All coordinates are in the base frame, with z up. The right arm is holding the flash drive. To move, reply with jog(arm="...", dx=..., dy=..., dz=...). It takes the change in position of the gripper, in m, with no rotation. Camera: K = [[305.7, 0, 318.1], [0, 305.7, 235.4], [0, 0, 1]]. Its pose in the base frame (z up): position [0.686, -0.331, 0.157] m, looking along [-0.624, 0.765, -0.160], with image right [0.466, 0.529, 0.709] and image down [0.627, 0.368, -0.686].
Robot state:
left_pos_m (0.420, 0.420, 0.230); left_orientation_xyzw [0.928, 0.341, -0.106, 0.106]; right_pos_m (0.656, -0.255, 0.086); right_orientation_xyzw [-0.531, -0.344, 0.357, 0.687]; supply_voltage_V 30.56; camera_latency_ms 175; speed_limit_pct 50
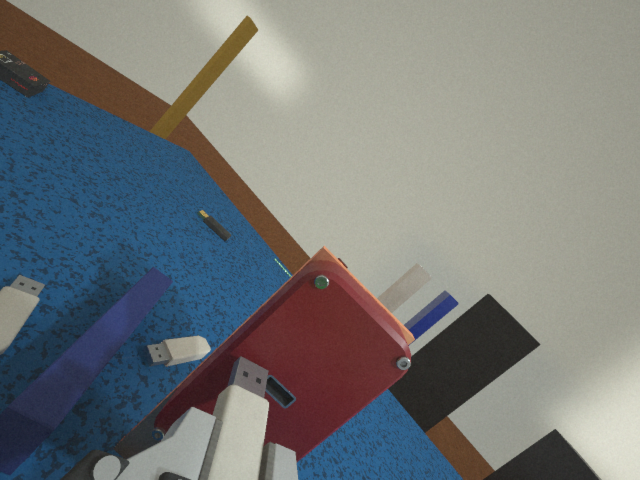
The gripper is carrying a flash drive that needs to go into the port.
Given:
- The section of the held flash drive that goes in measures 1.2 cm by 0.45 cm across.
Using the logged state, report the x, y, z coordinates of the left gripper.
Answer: (0.420, 0.420, 0.230)
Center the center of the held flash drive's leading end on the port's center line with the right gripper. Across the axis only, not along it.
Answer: jog(arm="right", dx=0.010, dy=0.010, dz=-0.002)
